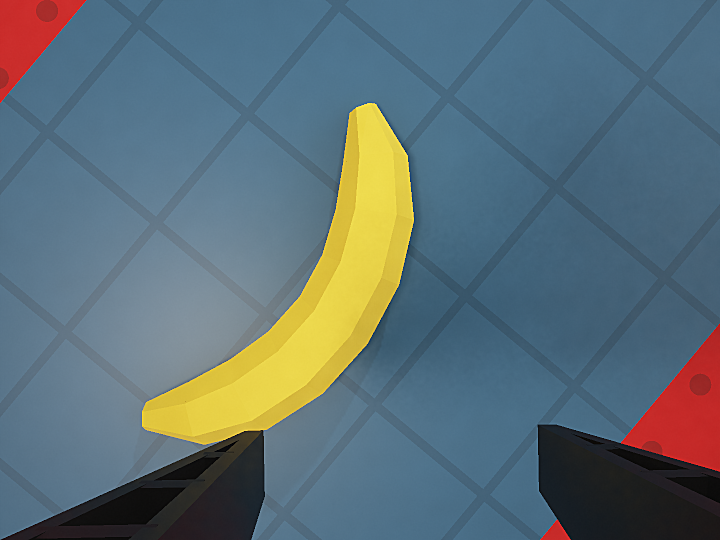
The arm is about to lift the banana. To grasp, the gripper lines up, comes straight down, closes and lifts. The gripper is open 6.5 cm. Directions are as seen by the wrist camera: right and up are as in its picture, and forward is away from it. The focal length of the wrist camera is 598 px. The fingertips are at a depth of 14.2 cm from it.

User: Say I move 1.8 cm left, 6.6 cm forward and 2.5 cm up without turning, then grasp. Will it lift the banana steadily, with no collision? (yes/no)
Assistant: no

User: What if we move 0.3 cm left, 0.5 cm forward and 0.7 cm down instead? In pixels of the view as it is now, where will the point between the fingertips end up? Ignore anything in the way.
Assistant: [389, 483]

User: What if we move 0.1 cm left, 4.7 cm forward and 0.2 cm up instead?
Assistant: [386, 407]

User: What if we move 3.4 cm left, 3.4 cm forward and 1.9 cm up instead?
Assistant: [278, 357]
